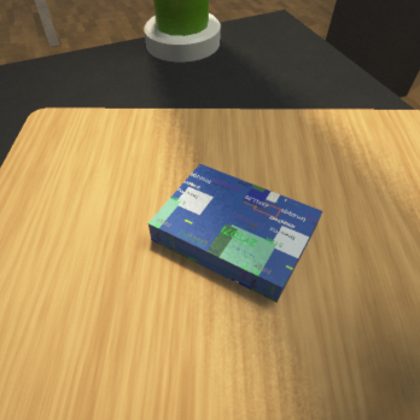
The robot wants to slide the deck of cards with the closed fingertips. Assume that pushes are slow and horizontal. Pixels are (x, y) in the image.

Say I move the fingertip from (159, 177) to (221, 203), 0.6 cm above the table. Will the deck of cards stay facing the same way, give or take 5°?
No.
